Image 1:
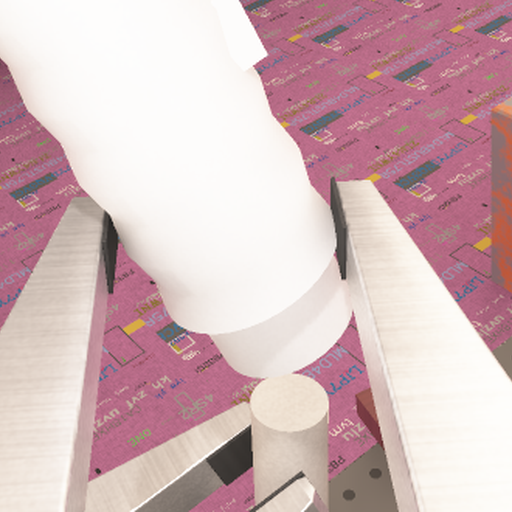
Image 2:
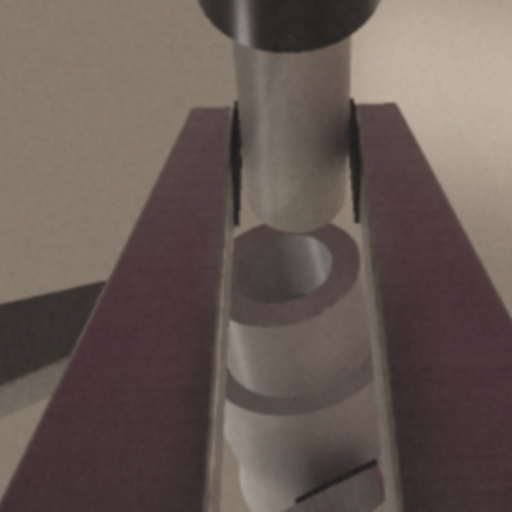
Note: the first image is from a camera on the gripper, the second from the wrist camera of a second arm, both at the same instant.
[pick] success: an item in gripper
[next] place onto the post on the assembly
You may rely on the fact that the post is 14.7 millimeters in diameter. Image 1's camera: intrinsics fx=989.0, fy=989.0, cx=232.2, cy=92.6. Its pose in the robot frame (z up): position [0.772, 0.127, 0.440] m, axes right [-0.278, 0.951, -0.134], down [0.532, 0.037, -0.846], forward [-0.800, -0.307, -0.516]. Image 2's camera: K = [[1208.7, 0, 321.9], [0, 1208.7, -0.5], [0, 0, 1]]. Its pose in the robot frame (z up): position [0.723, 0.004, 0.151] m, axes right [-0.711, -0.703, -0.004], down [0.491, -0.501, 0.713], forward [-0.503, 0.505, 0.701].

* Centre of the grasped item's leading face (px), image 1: (287, 320)
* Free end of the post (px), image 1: (289, 401)
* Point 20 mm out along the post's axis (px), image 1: (287, 319)
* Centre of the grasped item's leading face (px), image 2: (282, 268)
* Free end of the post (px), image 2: (296, 187)
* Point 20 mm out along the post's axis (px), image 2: (299, 252)
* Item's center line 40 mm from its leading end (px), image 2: (325, 441)
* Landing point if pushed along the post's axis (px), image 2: (278, 196)
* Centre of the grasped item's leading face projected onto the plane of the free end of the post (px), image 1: (289, 413)

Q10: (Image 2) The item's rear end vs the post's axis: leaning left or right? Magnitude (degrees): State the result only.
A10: Right, 8.6°

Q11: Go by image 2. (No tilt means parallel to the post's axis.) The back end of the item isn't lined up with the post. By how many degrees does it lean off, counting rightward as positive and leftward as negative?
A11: +8.6°

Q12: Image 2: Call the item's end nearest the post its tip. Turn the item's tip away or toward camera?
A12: toward

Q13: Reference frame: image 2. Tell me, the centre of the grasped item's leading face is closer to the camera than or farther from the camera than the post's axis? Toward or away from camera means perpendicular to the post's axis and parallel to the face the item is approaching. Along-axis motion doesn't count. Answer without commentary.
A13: Closer

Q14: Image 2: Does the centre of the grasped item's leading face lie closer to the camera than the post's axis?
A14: Yes

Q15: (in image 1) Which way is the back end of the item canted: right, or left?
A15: It's canted left.

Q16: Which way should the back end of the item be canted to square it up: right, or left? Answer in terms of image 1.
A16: It should be canted right.

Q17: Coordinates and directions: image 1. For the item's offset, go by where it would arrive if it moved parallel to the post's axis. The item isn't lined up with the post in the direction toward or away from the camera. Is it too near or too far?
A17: Too near
